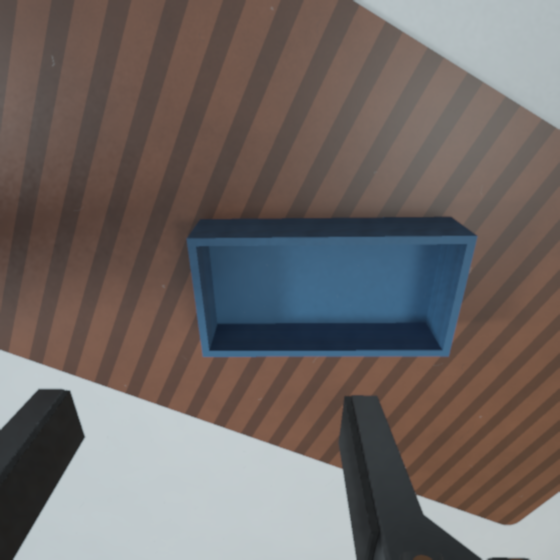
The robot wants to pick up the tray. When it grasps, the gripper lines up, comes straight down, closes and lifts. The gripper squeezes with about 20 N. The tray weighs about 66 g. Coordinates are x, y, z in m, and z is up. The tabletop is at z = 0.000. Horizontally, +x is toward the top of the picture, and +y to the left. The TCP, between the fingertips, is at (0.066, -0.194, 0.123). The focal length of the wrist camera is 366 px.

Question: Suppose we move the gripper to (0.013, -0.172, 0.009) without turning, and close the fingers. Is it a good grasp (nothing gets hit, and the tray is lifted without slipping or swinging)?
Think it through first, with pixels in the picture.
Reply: Open fingertips: (157, 332) and (273, 334)
Their height above the table: 0.009 m
Way in: a finger hits the tray at (272, 356).
Answer: No

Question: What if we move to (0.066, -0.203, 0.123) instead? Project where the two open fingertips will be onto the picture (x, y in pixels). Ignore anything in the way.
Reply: (111, 414) and (373, 420)

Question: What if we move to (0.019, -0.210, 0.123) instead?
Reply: (162, 519) and (378, 524)

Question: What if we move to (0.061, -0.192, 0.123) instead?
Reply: (75, 427) and (331, 433)

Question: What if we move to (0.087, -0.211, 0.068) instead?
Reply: (180, 260) and (368, 264)
